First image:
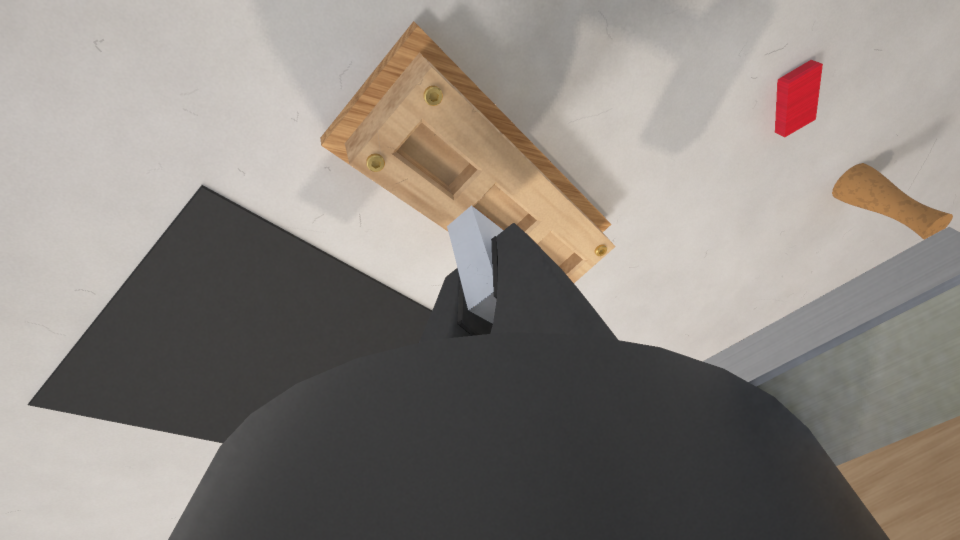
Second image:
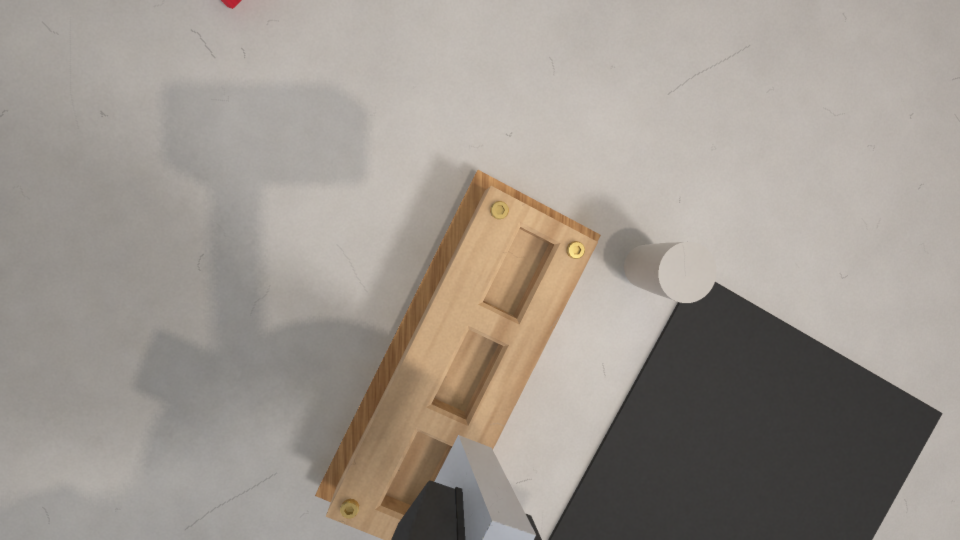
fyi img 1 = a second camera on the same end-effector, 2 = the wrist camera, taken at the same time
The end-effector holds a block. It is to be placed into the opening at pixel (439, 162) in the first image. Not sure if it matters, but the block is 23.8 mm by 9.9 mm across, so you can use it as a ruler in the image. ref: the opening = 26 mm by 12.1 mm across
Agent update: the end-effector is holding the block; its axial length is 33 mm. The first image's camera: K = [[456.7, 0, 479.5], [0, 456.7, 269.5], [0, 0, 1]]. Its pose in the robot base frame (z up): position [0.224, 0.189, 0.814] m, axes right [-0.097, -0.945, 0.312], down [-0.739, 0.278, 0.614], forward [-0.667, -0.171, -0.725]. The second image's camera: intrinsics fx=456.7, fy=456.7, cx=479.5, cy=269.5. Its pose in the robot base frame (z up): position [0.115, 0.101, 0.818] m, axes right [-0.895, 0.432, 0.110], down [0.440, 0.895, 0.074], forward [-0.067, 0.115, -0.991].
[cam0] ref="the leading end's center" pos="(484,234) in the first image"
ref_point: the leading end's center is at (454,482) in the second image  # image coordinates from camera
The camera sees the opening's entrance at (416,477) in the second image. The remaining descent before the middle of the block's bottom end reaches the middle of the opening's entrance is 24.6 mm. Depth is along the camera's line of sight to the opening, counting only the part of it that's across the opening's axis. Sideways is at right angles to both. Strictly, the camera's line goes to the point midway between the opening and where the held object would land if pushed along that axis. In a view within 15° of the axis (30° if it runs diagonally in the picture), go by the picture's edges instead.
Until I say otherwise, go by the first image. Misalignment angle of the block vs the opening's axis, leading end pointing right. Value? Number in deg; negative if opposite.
8

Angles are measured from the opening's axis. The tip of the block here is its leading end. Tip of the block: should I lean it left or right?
Left.

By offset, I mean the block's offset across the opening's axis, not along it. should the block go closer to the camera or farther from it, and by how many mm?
closer to the camera, 15.5 mm

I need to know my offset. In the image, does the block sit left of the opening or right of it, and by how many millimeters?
Right of it, 1.2 mm

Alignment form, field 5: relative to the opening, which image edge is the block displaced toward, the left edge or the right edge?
Right edge
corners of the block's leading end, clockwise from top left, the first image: (446,226), (471,205), (519,243), (496,260)
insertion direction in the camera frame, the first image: [-0.31, -0.61, 0.73]
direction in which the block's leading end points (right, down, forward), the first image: [-0.21, -0.70, 0.68]
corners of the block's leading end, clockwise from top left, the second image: (458,434), (491,447), (450,528), (415,517)
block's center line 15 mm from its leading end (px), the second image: (466,520)
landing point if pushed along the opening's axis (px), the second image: (449,439)
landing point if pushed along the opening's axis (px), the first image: (462,195)
